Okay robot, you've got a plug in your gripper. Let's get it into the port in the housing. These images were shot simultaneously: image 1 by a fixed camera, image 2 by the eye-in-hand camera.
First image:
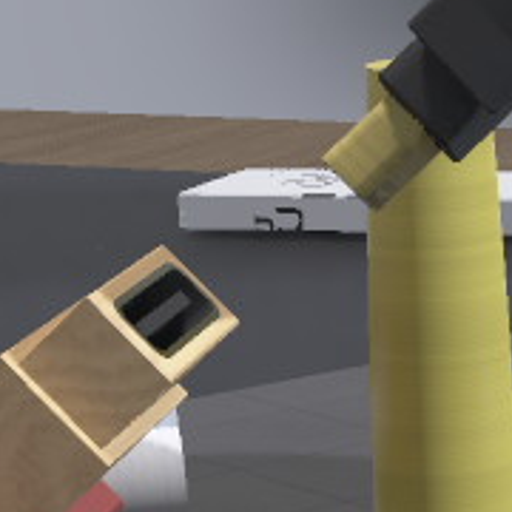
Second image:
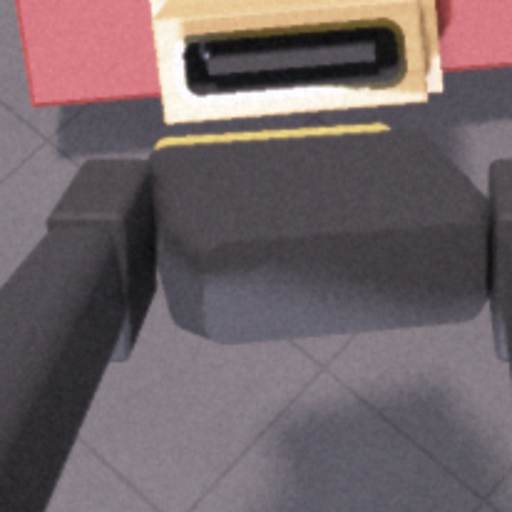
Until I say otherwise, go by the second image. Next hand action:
Tilt the plug's back end 13° to the left and 5° further from the camera, pivoting on its tip. Turn it 5° anticlockwise, as seen from its back end. Shift the plug 1.3 mm to the left and 4.4 mm nearer to the camera. Then slide it straight in.
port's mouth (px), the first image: (168, 309)
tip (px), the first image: (349, 187)
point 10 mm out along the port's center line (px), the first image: (225, 253)
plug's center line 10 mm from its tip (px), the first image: (409, 129)
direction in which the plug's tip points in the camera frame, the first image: [-0.71, 0.70, -0.10]
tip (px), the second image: (275, 158)
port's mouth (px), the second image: (290, 61)
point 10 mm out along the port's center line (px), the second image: (284, 81)
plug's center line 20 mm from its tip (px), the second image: (306, 211)
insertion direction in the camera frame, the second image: [0.00, -0.28, 0.96]
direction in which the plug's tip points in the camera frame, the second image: [-0.24, -0.25, 0.94]
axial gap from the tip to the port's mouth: 26.9 mm
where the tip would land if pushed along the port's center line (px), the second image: (291, 95)
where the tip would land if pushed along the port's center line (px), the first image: (194, 336)
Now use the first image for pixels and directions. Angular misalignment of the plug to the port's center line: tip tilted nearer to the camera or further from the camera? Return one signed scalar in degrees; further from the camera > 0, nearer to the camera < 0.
-14
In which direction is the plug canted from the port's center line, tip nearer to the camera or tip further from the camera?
nearer
